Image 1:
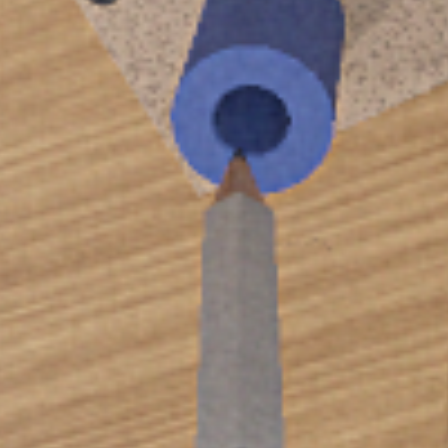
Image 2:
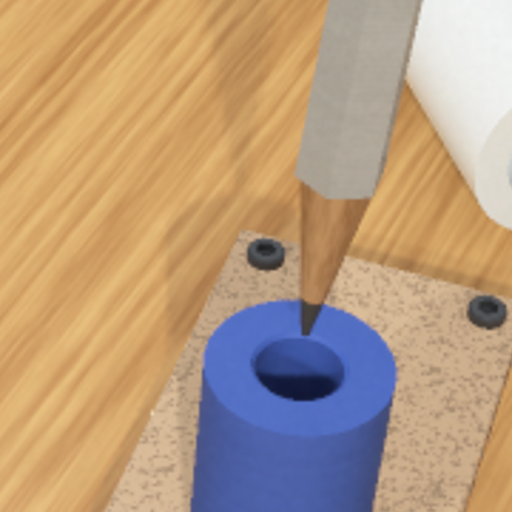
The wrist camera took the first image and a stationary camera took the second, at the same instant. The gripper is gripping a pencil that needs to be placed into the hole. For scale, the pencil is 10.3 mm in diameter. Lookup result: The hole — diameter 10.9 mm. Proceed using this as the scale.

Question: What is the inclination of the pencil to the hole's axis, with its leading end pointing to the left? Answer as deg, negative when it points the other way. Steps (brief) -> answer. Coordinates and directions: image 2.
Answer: Leading end at (305, 333)
30 mm back along its center line: (350, 120)
If it were straight, that would be at (332, 130)
The difference has a component of 16.4 px to the right
At about 9.32 px/mm, that's 16.4 / 9.32 = 1.8 mm
Its rear end leans asin(1.8 / 30) = 3° that way, so its leading end points to the left
Final answer: 3

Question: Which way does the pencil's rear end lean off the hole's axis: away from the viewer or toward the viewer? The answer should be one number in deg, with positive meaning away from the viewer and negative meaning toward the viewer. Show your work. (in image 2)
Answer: Leading end at (305, 333)
30 mm back along its center line: (350, 120)
If it were straight, that would be at (332, 130)
The difference has a component of 14.1 px away from the viewer
At about 5.7 px/mm, that's 14.1 / 5.7 = 2.5 mm
Its rear end leans asin(2.5 / 30) = 5° that way, so its leading end points toward the viewer
Final answer: 5

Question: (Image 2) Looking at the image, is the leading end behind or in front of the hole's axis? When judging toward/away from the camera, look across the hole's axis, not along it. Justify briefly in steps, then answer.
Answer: Image 2: leading end at (305, 333), hole at (300, 366)
Image 1: leading end at (238, 150), hole at (252, 121)
Let g be the gap along the axis, d the offset away from image 2's camera, and s the offset to the right in image 2
s ≈ 0.1 mm
In image 2 it looks 3.8 mm out along the axis: 0.72 g + 0.7 d = 3.8
In image 1 it looks 4.3 mm out along the axis: 0.43 g - 0.7 d + 0.56 s = 4.3
Solving: g = 7.0 mm, d = -1.8 mm
Final answer: in front
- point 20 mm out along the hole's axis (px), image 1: (238, 186)
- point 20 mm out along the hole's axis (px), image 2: (317, 240)
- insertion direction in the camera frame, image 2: [-0.06, 0.70, 0.71]
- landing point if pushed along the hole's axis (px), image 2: (299, 375)
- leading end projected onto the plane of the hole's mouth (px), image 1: (243, 129)
